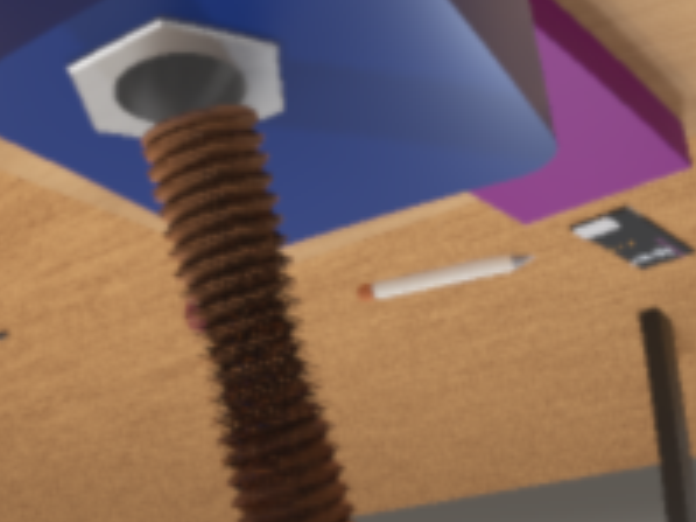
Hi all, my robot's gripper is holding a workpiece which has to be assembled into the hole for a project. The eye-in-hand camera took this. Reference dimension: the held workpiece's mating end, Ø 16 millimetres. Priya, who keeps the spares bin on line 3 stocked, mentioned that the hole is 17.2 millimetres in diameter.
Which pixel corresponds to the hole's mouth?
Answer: (179,91)
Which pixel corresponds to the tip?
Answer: (198,123)
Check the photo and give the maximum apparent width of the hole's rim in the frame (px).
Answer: 134
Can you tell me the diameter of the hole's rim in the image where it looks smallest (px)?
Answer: 73
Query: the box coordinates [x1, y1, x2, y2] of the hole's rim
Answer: [113, 52, 246, 125]
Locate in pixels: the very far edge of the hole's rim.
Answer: (181,125)
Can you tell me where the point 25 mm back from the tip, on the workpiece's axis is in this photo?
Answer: (243,308)
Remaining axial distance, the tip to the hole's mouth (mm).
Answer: 3.7 mm
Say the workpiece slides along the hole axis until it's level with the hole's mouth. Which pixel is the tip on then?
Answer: (197,100)
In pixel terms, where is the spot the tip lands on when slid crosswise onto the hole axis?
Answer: (180,114)
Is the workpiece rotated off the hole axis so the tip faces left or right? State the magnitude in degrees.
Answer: 12 degrees left
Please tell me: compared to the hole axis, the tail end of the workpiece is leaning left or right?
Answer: right
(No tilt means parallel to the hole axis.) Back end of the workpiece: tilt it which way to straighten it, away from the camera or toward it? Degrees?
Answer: Toward the camera, 17°
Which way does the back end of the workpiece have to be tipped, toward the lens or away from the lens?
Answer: Toward the lens
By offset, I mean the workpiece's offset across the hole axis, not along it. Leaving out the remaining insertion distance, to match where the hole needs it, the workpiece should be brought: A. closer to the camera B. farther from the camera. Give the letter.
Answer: A
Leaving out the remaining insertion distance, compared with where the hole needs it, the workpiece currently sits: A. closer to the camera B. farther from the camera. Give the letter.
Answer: B
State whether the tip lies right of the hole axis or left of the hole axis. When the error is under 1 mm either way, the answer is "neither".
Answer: right
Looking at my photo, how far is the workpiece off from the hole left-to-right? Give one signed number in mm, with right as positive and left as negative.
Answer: +2.3 mm
